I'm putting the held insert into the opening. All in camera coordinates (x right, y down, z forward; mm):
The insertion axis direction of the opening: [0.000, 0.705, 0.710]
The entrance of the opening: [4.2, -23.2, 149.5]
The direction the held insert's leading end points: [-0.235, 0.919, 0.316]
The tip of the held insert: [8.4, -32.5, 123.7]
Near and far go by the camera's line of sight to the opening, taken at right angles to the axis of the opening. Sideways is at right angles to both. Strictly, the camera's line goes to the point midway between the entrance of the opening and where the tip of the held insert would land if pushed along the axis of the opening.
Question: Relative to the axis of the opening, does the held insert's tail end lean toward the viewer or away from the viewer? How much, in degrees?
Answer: Away, 27 deg

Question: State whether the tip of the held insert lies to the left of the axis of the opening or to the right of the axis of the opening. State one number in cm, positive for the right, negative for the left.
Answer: 0.5

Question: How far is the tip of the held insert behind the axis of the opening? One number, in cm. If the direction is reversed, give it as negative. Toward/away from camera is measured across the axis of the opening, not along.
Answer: -1.1

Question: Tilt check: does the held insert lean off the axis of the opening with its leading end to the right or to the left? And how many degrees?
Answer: Left, 12 deg
